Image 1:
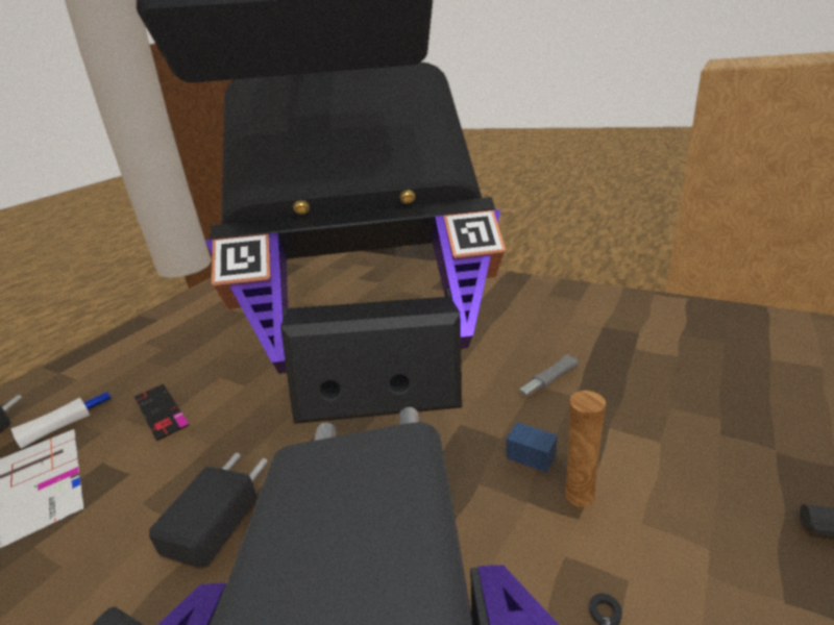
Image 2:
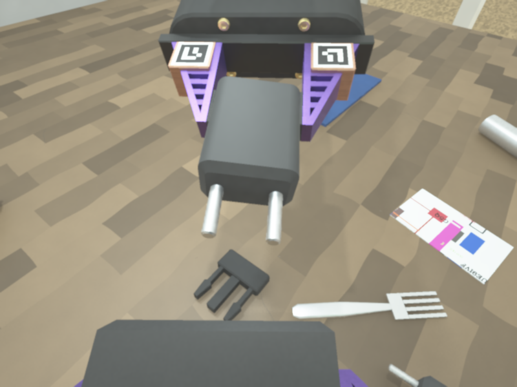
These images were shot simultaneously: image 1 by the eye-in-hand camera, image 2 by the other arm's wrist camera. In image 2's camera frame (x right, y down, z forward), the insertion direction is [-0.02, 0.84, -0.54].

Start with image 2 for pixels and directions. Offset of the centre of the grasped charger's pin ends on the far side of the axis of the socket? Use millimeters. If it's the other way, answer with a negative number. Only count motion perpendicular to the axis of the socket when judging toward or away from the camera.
-3.1
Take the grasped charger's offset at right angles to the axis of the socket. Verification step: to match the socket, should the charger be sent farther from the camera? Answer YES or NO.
YES
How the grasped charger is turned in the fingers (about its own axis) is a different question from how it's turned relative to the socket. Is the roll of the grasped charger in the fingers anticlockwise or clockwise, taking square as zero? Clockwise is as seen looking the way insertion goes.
Anticlockwise
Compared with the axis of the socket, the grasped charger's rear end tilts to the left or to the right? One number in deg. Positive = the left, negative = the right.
-4
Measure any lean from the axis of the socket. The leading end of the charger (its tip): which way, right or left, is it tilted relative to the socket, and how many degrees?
Left, 4°
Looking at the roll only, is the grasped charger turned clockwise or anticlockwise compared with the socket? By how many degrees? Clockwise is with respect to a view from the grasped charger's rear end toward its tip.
Anticlockwise, 8°
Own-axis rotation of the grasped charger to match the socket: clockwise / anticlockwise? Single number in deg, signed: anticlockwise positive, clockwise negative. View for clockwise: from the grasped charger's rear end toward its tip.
-8
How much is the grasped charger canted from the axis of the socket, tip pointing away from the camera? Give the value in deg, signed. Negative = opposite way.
-1
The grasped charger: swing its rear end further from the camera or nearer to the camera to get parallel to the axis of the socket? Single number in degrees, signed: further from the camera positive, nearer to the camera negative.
-1
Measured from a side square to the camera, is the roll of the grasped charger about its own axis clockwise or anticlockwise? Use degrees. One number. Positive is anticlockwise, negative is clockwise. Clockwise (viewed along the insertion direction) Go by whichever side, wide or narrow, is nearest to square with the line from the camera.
-1
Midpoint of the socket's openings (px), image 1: (365, 387)
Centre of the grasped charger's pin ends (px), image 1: (367, 422)
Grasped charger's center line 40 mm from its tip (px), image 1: (356, 566)
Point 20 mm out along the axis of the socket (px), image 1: (365, 424)
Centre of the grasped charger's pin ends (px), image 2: (240, 239)
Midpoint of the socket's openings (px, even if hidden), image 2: (239, 332)
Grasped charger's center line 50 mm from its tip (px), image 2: (255, 120)
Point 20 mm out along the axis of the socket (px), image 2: (243, 257)
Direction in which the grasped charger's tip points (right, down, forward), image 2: [-0.08, 0.83, -0.56]
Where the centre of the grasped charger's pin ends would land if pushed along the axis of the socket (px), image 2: (236, 330)
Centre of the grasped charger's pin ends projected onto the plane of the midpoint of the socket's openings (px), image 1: (366, 376)
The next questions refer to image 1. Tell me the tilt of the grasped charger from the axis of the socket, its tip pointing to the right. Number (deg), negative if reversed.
3
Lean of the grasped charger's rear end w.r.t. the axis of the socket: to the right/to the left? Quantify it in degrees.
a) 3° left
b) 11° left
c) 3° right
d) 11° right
a
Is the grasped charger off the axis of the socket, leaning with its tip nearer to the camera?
Yes
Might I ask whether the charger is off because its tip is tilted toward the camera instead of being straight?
Yes
